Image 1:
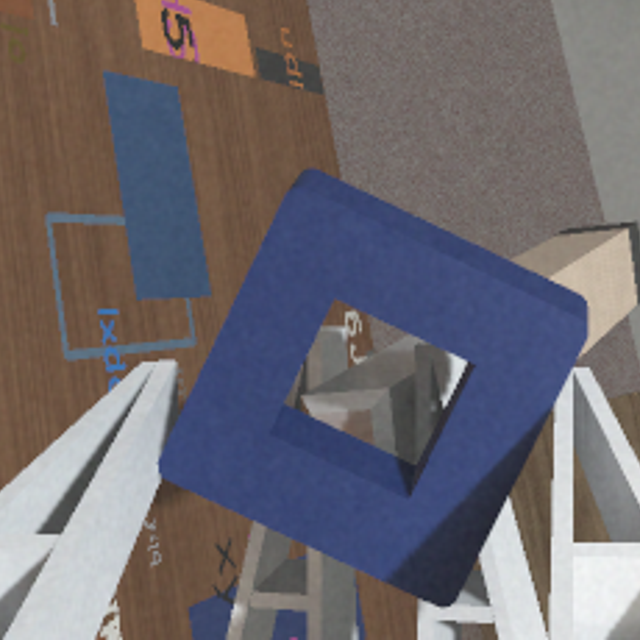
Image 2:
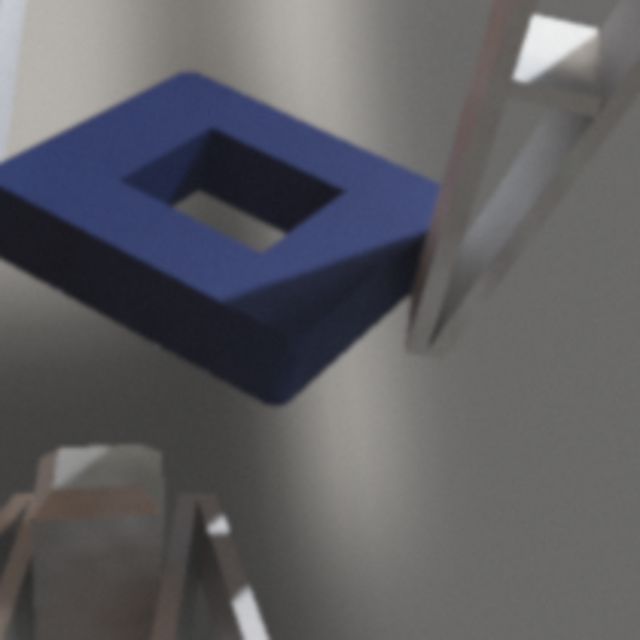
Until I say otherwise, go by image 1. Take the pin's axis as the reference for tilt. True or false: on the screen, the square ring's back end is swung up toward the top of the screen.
False
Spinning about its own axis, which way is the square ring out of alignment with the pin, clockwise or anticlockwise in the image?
It's out clockwise.
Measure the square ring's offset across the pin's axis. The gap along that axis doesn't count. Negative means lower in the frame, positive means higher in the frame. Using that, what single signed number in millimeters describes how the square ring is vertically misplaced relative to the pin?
+10.2 mm
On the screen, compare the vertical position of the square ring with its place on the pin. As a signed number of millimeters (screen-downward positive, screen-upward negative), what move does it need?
+10.2 mm
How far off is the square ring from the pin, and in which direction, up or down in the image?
10.2 mm up
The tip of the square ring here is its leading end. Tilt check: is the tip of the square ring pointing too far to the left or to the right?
left
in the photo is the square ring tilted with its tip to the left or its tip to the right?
left
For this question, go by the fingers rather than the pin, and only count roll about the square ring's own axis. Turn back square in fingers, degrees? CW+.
-25°
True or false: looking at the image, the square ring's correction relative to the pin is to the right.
False
